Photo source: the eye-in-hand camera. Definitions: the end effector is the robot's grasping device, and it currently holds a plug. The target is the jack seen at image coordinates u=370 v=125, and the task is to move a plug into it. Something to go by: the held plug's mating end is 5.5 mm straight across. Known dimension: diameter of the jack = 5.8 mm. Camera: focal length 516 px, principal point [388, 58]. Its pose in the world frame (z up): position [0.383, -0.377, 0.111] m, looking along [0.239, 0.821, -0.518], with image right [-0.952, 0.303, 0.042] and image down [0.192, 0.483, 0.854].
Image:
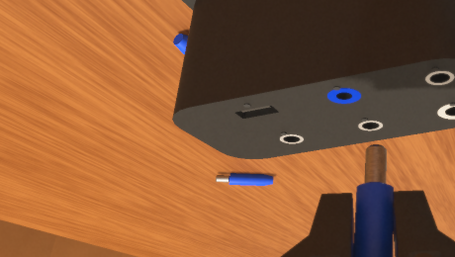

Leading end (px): [376, 147]
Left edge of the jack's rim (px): [361, 126]
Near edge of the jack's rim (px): [370, 122]
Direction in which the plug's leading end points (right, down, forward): [0.02, -0.85, 0.52]
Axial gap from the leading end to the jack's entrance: 19.1 mm
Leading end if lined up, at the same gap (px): [372, 182]
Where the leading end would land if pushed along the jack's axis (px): [374, 82]
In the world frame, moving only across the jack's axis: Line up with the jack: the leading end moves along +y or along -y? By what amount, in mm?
+y, 27.5 mm
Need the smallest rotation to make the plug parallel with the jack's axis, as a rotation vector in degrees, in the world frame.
[-1, -3, 0]
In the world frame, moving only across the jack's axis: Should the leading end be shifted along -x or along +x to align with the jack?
+x
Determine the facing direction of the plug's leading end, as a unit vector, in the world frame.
[-0.05, 0.02, -1.00]
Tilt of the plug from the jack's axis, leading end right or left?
Right
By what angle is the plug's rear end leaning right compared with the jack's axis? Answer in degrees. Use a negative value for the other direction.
-3.3
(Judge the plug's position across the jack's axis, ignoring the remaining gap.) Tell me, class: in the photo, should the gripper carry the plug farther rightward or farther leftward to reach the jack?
It should carry it farther leftward.
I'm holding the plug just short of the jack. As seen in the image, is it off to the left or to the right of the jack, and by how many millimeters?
To the right, 1.5 mm
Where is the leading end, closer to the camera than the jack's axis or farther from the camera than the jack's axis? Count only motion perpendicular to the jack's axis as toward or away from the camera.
Closer
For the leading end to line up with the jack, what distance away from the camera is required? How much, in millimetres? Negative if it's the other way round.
29.5
